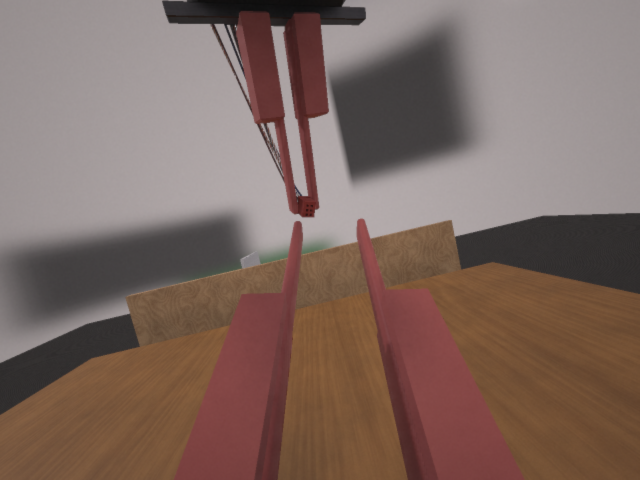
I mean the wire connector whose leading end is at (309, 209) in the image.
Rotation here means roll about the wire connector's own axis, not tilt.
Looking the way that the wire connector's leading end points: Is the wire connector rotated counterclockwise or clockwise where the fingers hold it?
counterclockwise

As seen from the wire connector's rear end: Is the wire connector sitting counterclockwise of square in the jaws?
yes
